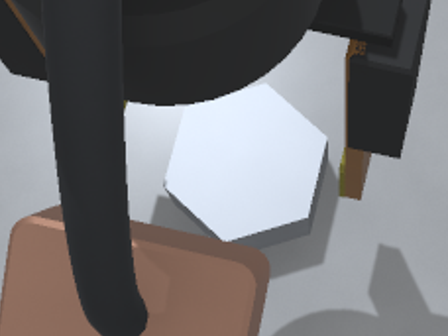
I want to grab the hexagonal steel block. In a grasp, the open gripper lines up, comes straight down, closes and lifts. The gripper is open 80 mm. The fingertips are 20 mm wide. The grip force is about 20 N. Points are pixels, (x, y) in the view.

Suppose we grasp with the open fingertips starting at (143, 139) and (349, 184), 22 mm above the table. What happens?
It's held firmly, and lifts cleanly.
